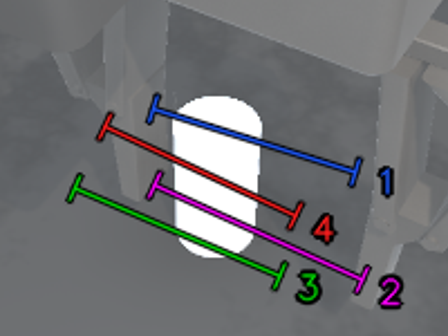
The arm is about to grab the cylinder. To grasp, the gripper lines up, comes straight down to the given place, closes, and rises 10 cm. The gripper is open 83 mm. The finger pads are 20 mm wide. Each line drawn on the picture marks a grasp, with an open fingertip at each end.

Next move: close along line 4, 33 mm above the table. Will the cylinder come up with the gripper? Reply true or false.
true
